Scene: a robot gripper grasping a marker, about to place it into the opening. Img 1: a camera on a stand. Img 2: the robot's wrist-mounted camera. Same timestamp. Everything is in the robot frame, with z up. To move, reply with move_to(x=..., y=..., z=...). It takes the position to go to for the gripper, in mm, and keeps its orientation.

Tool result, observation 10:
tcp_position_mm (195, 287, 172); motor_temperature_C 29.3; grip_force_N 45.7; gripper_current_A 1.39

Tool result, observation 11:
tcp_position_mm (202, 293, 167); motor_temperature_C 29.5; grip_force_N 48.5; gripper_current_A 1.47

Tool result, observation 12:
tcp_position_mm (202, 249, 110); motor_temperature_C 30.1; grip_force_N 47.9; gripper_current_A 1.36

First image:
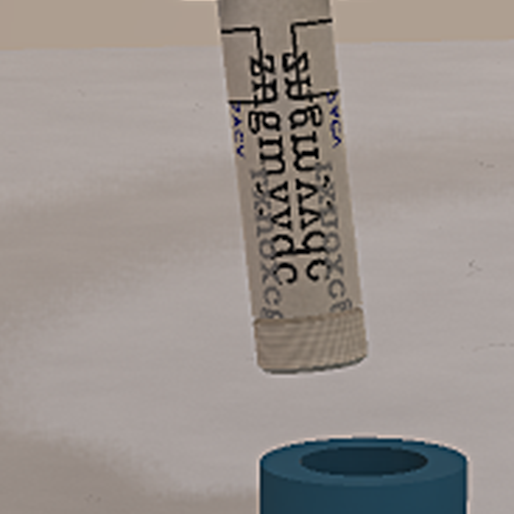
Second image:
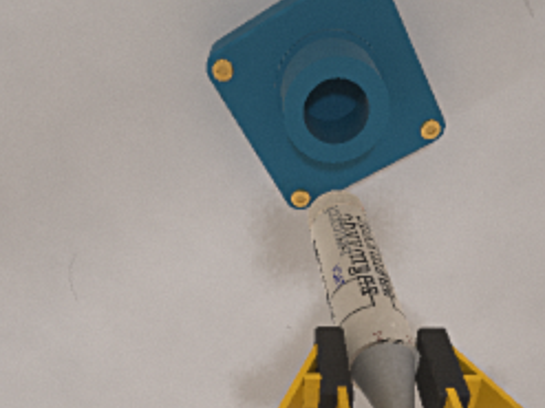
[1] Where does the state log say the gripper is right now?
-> (202, 249, 110)
